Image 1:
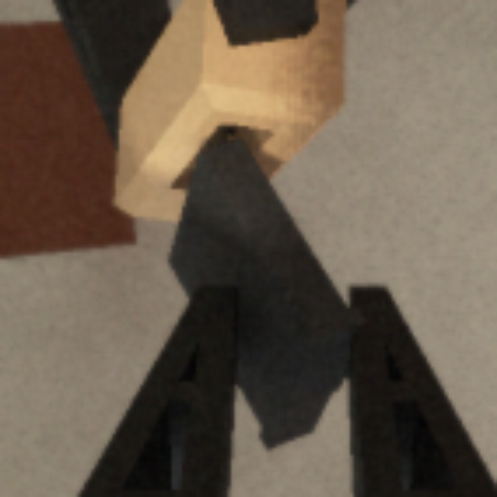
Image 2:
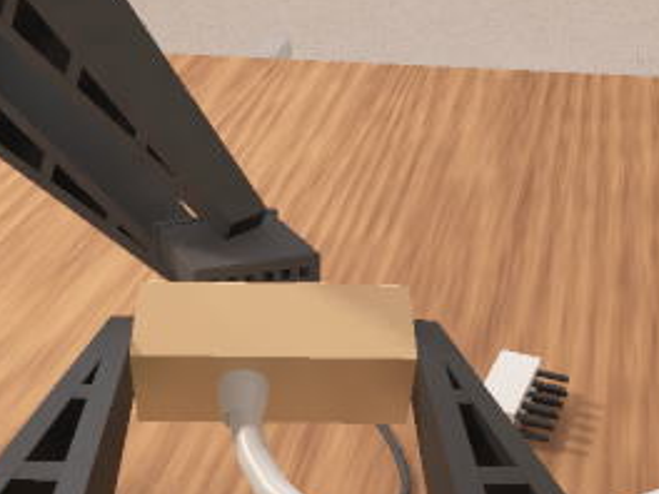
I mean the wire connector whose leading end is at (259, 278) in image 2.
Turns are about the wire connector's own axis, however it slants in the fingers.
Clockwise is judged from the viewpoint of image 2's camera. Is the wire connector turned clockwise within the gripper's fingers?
No

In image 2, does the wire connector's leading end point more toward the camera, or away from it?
Toward

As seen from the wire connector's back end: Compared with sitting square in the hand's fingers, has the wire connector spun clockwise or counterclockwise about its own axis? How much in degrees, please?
Clockwise, 14 deg

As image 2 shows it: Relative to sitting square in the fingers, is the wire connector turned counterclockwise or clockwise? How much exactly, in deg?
Counterclockwise, 14 deg
